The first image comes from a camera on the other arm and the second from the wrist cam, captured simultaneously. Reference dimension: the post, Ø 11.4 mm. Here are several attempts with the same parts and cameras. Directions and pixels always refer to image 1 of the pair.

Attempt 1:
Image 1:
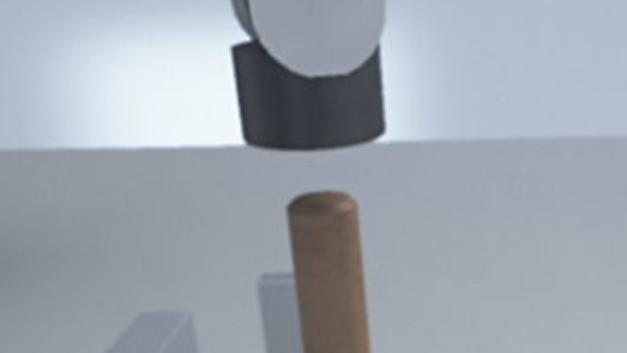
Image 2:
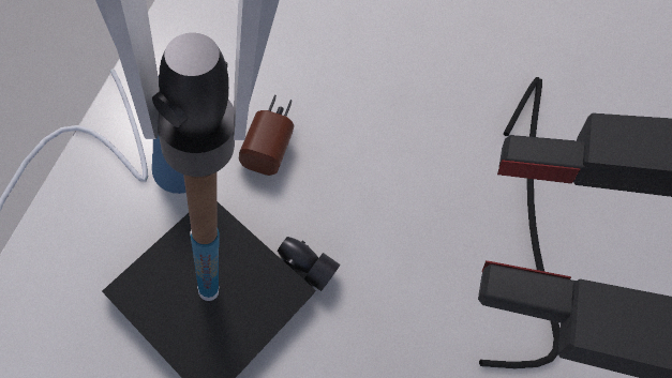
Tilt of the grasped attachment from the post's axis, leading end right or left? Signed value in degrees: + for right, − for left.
0

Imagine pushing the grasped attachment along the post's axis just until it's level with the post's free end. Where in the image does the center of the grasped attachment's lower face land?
(321, 198)

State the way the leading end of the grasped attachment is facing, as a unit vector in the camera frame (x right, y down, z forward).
[0.02, 0.91, 0.41]

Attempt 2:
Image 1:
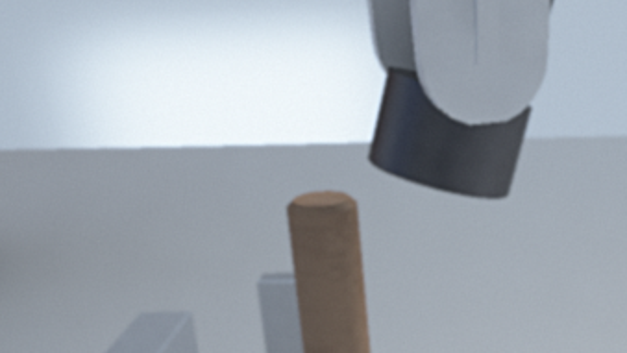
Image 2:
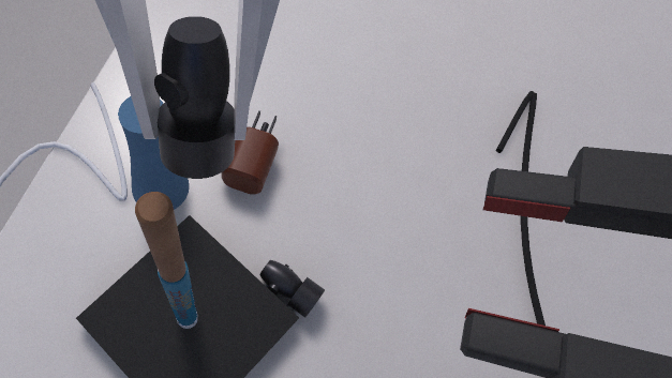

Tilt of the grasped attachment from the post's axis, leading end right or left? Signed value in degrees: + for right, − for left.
-17

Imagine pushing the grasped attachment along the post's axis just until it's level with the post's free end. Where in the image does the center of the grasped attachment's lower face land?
(440, 206)

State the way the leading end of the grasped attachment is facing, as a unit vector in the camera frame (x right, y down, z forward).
[-0.26, 0.92, 0.30]

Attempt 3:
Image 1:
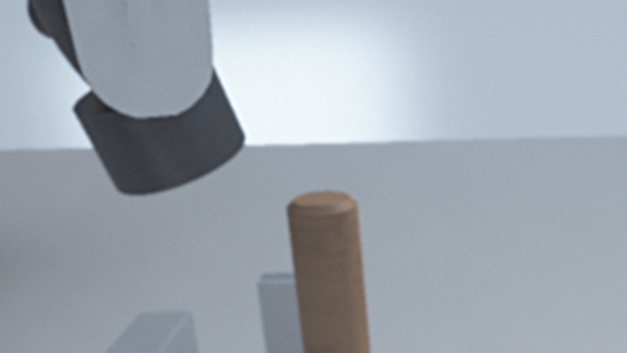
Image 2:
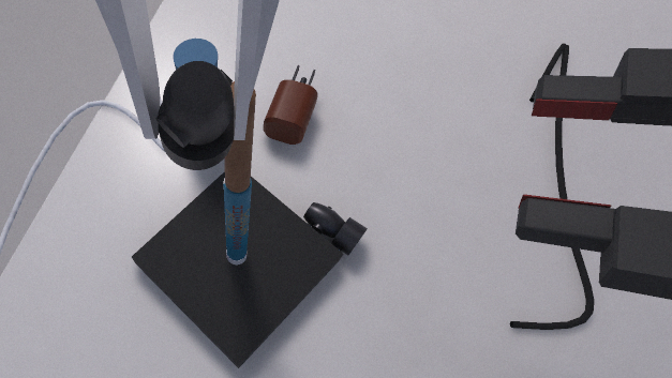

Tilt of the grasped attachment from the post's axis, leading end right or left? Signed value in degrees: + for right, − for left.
16

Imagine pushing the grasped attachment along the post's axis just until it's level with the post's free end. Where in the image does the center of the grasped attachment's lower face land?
(187, 193)

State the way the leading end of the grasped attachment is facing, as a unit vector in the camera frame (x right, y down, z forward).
[0.26, 0.79, 0.56]
